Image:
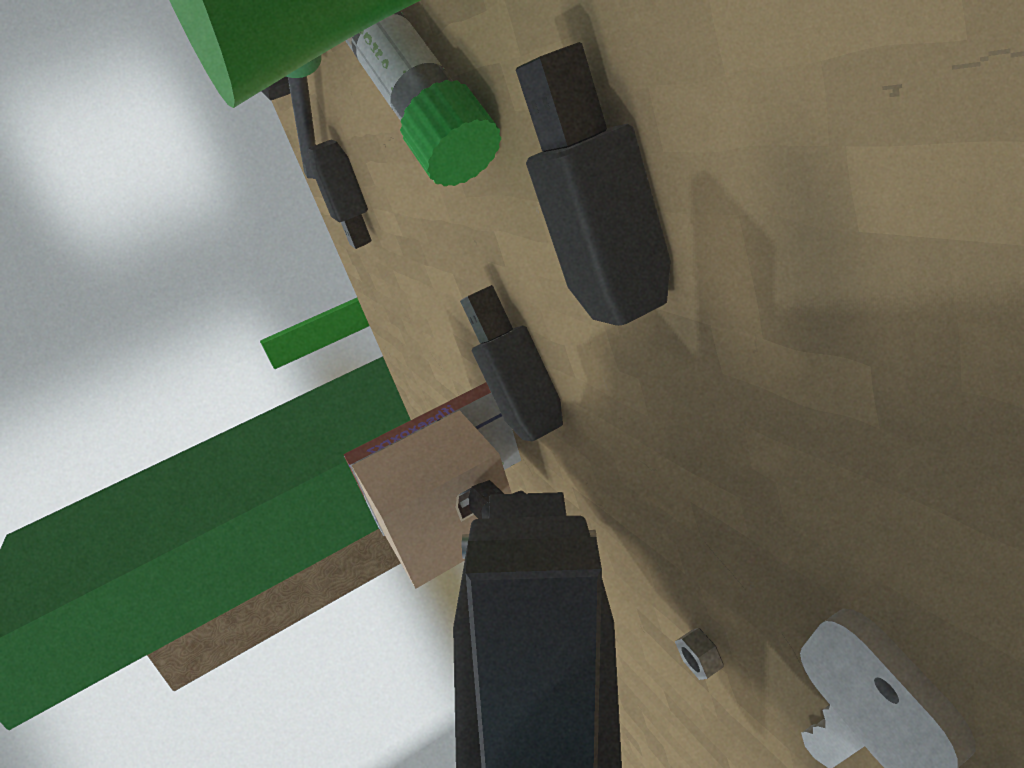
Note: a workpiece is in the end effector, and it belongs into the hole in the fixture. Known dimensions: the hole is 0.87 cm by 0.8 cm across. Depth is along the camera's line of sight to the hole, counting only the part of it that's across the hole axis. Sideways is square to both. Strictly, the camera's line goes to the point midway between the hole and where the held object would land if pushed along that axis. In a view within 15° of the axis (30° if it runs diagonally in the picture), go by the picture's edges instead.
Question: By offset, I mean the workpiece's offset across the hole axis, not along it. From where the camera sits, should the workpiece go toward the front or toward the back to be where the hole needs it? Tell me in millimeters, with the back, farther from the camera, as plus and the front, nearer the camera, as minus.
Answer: +0.6 mm
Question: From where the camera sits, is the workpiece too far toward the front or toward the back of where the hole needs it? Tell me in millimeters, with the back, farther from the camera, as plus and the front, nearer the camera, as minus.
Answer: -0.6 mm
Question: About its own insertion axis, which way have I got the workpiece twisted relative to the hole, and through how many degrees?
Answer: Clockwise, through 14 degrees.
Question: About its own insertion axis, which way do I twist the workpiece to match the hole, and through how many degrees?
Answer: Counterclockwise, through 14 degrees.
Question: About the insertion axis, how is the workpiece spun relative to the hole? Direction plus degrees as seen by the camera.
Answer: CW 14°
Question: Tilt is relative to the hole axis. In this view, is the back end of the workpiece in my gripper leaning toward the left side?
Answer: No
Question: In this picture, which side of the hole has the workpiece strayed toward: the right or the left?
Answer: It has strayed toward the right.
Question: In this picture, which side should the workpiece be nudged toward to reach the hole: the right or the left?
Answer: It should be nudged toward the left.
